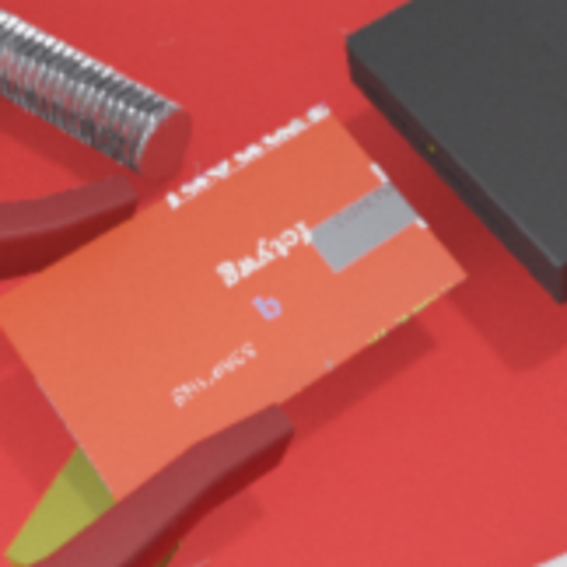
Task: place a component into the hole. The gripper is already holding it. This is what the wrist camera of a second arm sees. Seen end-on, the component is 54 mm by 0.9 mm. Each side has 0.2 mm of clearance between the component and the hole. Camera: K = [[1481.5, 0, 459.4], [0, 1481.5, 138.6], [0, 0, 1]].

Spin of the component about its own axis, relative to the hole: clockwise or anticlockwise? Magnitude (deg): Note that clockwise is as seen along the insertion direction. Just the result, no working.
Clockwise, 10°
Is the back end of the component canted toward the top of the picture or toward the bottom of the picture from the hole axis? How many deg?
Down, 1°
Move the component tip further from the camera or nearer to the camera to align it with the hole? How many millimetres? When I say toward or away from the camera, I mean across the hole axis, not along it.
Unclear from this view: somewhere between 6 mm nearer and 5 mm further. I'd look again from closer, or from another side.
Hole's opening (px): (433, 156)
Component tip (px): (393, 187)
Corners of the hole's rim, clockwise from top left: (368, 85), (503, 229), (503, 233), (368, 89)
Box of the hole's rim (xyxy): [368, 85, 503, 233]
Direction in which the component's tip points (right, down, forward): [0.79, -0.50, 0.36]
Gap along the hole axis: 12 mm
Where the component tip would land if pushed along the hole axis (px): (436, 161)
